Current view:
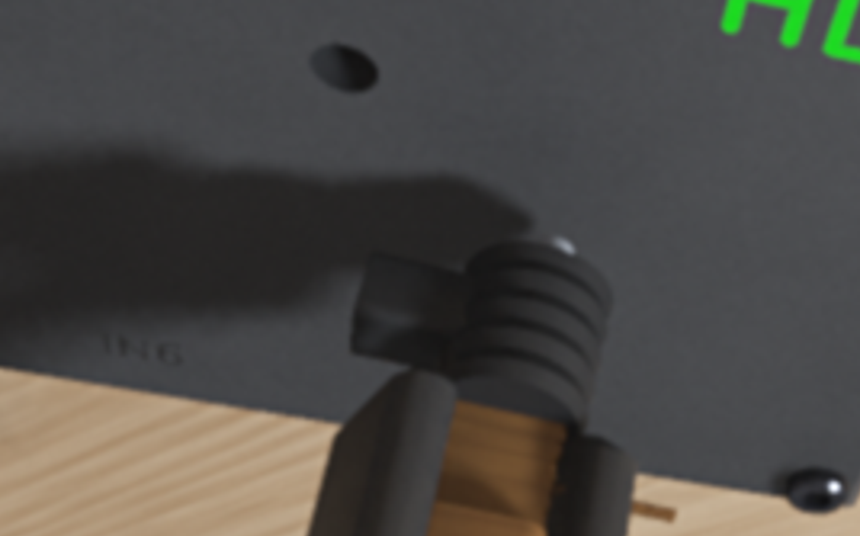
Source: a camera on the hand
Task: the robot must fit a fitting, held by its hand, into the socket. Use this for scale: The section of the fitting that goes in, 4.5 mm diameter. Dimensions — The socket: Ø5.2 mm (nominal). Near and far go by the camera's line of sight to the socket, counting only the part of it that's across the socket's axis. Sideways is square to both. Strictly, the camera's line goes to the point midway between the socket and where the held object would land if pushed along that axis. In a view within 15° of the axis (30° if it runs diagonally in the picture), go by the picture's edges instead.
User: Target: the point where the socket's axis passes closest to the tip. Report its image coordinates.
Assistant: (334, 102)
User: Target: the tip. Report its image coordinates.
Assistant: (548, 251)
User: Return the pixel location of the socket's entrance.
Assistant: (344, 69)
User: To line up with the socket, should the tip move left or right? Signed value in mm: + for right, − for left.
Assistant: -19
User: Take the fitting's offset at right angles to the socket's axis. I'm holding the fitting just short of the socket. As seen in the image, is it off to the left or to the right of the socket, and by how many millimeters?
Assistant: To the right, 19 mm
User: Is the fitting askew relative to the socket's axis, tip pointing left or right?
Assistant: Right
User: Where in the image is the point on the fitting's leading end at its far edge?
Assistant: (543, 267)
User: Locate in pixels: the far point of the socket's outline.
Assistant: (340, 91)
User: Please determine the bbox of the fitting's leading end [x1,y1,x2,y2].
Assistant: [521, 233, 575, 268]
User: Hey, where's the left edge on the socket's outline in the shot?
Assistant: (310, 60)
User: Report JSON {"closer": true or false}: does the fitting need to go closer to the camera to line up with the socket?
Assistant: {"closer": true}
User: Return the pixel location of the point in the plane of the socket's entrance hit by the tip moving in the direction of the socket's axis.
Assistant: (554, 219)
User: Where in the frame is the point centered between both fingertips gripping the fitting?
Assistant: (490, 432)
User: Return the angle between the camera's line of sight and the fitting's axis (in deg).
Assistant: 50
